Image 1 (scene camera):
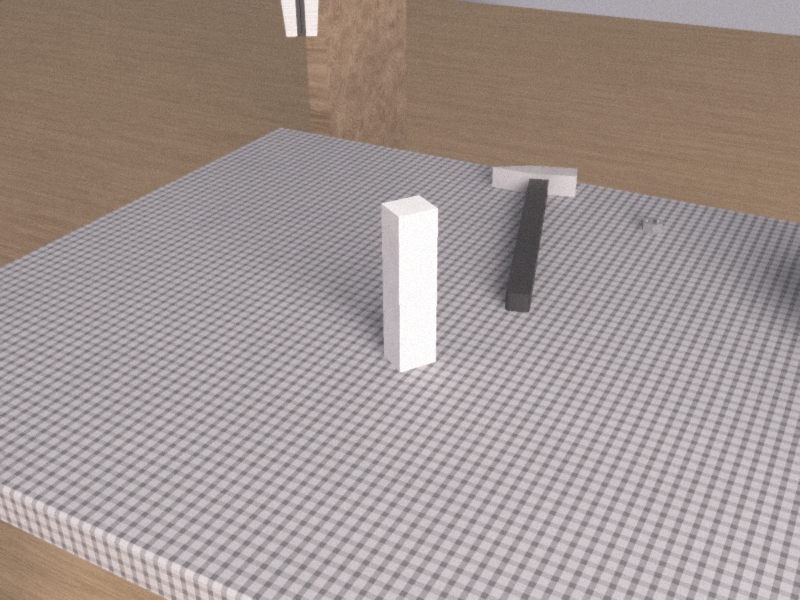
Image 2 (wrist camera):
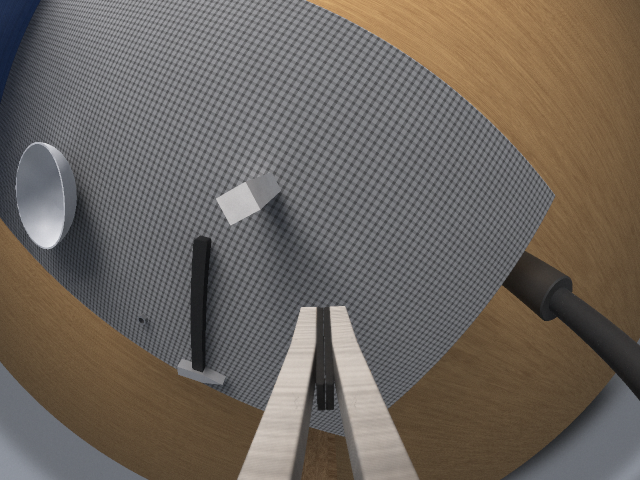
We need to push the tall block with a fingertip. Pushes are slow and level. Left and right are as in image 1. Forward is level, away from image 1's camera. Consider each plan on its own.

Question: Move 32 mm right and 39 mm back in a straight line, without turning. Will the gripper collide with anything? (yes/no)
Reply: no

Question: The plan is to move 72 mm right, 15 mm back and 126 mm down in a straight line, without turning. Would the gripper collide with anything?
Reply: Yes.

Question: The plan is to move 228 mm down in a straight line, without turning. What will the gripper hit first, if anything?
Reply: The table
